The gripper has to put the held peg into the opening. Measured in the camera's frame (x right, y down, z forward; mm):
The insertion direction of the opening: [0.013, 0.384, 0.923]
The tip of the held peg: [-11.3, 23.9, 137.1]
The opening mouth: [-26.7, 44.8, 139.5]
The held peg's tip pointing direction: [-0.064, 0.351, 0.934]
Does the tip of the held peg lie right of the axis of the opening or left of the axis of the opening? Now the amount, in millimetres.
15.6 mm right
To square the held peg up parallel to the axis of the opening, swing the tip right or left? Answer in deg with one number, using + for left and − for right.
-4.4
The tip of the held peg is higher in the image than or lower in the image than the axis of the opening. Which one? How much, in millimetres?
18.4 mm higher
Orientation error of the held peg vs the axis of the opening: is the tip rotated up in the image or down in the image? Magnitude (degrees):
2.0° up
